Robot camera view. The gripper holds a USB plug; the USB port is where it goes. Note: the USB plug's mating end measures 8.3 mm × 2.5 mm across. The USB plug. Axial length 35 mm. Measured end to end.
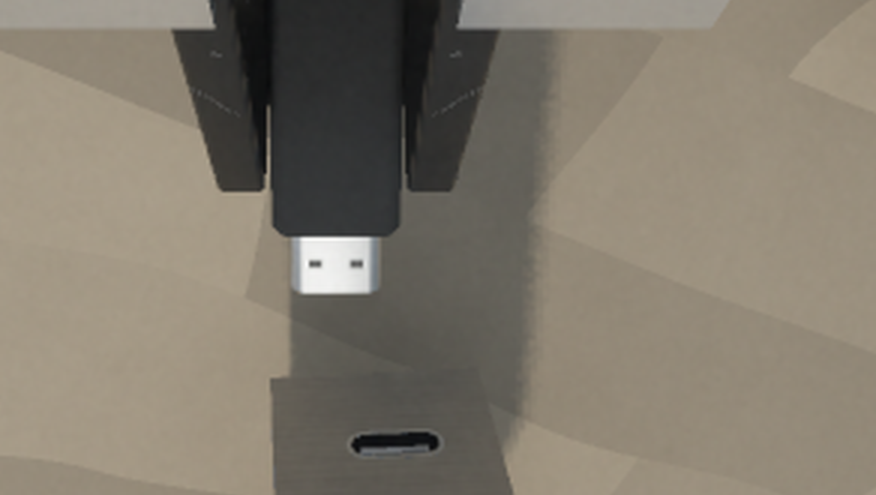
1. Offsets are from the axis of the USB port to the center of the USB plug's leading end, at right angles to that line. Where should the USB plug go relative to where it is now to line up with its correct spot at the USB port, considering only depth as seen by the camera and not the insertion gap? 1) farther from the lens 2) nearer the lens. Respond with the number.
2

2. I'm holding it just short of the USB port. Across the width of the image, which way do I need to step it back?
To the right.

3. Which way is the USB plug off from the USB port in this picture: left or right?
left

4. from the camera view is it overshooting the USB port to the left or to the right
to the left
